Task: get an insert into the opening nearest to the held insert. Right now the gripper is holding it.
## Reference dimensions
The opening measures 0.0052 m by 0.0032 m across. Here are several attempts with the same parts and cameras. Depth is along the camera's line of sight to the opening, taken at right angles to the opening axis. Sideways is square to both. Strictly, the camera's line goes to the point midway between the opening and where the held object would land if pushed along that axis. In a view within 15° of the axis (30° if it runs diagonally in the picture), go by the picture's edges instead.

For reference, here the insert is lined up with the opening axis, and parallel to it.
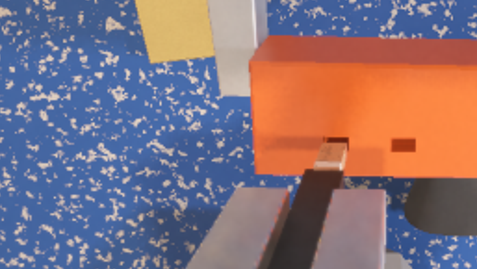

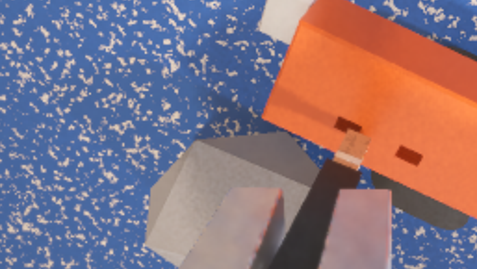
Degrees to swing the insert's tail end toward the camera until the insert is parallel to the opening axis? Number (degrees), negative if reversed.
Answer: 0

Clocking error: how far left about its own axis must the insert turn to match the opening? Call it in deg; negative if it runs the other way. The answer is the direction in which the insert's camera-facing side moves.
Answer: -4

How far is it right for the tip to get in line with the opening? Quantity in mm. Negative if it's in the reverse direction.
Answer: -3

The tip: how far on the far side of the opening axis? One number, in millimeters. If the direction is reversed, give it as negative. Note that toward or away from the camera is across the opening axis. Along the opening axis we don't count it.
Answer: 0

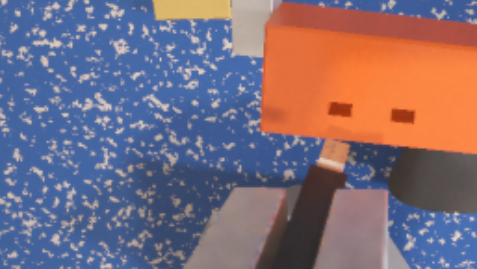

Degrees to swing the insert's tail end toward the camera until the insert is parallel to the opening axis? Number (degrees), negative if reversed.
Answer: 0

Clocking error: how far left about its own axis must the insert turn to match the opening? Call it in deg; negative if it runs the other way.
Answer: 11

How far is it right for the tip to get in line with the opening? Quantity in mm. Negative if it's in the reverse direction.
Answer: -2

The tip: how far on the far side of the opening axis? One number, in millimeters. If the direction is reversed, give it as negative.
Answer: 2

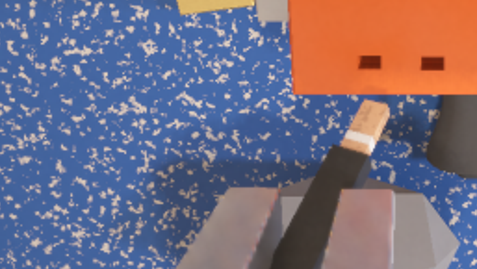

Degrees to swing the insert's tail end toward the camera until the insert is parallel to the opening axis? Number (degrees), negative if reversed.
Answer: 33

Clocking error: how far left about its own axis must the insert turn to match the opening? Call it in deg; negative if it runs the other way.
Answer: 1

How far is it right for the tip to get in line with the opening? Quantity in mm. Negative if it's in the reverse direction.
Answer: -4

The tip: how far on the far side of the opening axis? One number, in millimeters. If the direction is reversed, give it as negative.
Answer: 1

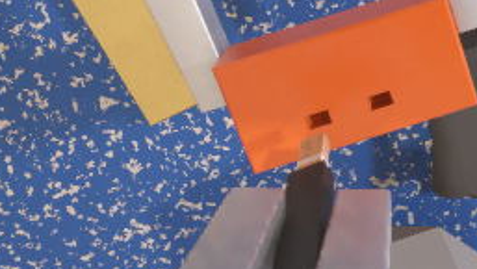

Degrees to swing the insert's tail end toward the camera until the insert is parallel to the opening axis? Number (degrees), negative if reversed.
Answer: 6

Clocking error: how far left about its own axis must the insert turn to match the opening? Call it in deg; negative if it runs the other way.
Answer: -4

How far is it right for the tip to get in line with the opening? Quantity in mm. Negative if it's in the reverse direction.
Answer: -1

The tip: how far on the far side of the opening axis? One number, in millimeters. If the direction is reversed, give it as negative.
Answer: 1

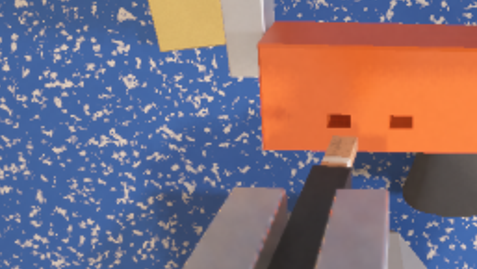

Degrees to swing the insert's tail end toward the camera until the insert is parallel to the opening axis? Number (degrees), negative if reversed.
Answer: 5

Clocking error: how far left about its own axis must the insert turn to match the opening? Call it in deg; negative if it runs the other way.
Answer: 0

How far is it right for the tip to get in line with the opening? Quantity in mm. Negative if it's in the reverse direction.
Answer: -3

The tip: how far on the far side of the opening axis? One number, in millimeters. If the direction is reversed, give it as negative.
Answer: -2

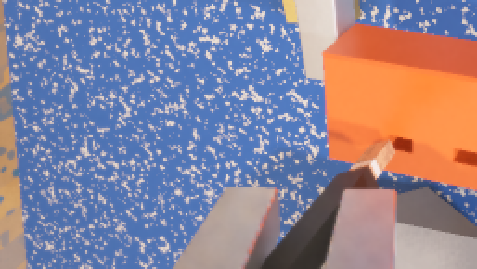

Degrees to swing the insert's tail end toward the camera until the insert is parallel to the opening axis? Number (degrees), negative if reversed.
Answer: -2

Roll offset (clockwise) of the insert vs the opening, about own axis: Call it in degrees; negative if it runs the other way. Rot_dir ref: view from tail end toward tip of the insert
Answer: -27

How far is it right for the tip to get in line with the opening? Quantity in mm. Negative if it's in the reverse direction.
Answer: 2

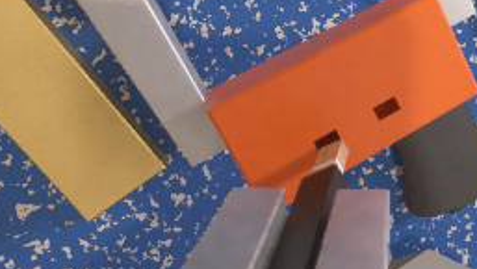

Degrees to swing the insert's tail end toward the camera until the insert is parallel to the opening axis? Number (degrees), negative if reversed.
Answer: 2

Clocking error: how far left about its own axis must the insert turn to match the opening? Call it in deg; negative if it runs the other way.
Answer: -2

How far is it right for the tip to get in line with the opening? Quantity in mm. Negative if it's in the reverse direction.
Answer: -1

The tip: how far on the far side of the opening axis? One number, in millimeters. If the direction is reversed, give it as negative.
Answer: 1
